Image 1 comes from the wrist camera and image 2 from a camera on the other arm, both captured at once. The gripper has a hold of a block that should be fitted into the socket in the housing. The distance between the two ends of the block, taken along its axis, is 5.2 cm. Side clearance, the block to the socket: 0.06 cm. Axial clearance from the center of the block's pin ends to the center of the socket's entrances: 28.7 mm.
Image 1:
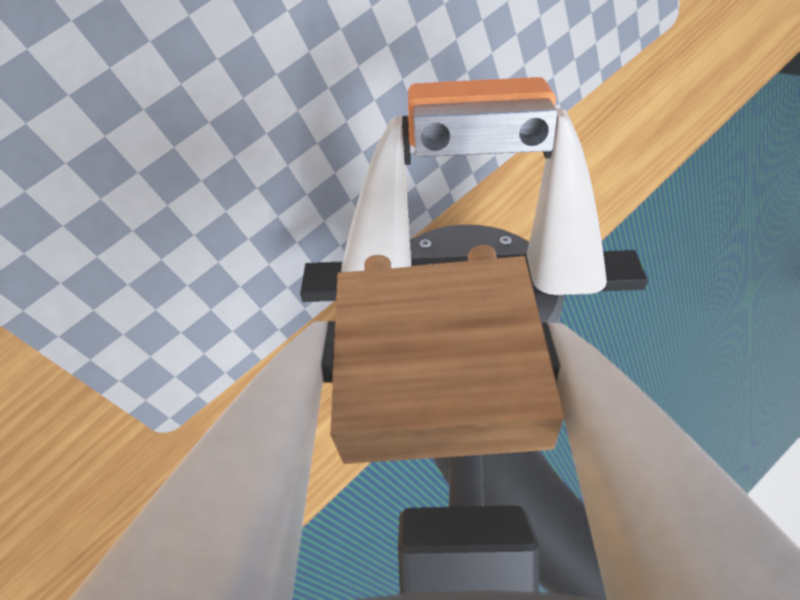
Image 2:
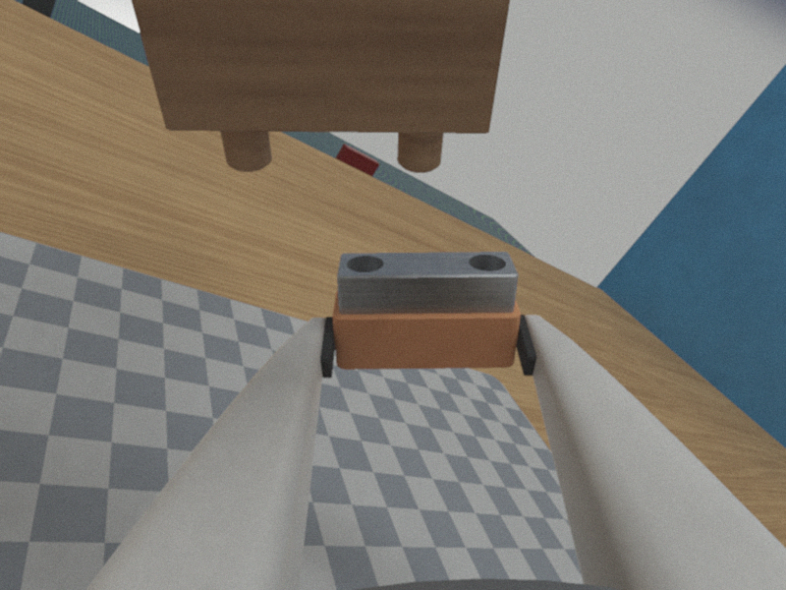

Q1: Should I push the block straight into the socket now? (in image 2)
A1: Not yet. Tilt the block's tail end 12.3° away from the viewer, pivoting on its leading end. Turn it 2.1° clockwise, as seen from its tail end. Move the block 17 mm to the right and 21 mm away from the viewer. Then slide it straight in.
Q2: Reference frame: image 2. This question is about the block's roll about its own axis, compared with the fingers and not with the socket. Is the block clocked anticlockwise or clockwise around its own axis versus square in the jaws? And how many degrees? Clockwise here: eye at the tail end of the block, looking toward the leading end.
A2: anticlockwise, 5.0°
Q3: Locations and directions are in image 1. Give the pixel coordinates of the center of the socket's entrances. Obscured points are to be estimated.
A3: (484, 134)
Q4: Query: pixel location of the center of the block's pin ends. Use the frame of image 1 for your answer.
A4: (429, 257)
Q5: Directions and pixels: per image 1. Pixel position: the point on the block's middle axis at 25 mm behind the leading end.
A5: (436, 336)
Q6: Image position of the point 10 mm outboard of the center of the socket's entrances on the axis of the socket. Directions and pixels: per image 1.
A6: (488, 149)
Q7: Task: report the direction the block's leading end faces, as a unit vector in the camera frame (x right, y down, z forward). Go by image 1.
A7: [-0.04, -0.78, 0.62]
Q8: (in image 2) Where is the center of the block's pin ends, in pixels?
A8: (335, 163)
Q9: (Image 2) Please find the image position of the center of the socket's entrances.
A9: (426, 263)
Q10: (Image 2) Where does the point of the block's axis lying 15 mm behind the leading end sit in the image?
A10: (330, 68)
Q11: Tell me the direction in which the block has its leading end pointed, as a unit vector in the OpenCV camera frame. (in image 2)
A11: [-0.03, 0.74, 0.67]
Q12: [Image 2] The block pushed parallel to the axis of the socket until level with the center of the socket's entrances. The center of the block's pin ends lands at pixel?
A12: (344, 313)
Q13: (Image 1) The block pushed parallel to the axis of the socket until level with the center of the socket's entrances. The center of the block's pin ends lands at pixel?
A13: (426, 203)
